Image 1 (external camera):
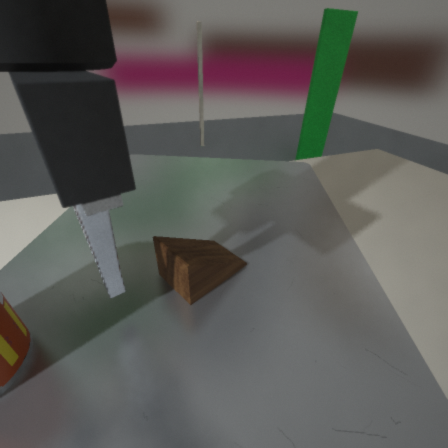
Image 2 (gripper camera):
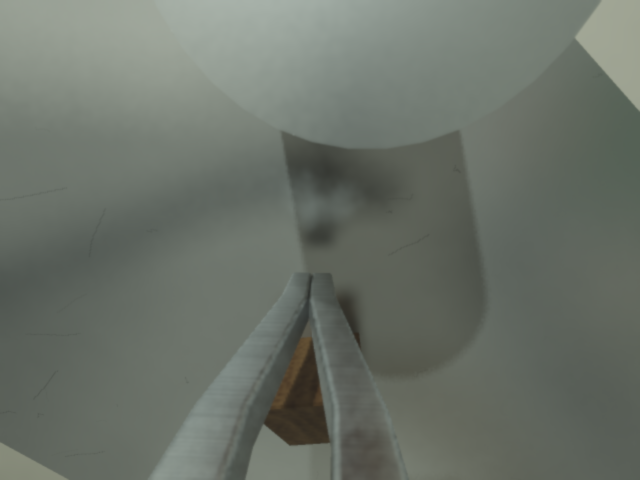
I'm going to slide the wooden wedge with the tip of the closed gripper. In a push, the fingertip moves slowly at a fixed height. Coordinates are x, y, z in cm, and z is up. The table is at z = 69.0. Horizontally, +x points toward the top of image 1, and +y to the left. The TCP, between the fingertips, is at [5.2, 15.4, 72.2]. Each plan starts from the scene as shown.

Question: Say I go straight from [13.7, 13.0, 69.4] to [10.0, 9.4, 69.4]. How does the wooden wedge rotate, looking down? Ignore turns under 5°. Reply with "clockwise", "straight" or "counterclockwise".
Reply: straight

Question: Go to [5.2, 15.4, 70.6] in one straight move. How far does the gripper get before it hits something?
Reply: All the way

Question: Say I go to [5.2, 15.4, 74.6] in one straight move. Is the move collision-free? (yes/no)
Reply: yes

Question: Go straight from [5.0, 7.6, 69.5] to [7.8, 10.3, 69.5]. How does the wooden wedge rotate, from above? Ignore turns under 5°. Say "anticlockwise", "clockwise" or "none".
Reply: clockwise

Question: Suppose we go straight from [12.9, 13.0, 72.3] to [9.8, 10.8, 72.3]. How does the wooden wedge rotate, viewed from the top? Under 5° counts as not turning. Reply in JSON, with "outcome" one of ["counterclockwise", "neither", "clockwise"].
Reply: {"outcome": "counterclockwise"}

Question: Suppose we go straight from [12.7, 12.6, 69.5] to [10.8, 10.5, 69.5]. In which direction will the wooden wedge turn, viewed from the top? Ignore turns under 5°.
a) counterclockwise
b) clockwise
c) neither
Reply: c
